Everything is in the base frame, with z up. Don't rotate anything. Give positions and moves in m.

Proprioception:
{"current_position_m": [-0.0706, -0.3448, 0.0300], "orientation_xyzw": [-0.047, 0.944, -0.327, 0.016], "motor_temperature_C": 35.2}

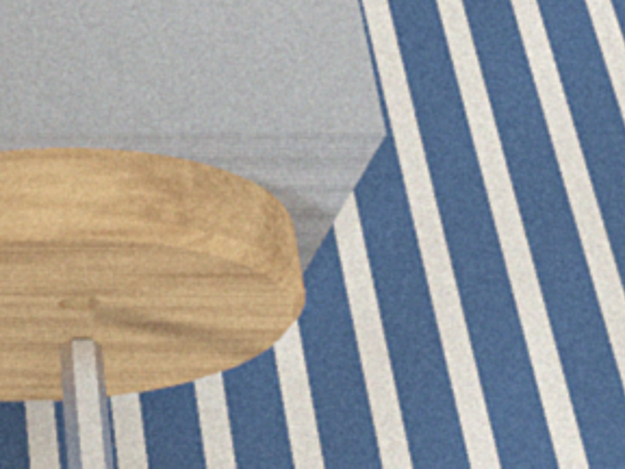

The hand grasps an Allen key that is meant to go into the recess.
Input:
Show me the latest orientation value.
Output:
[-0.047, 0.944, -0.327, 0.016]
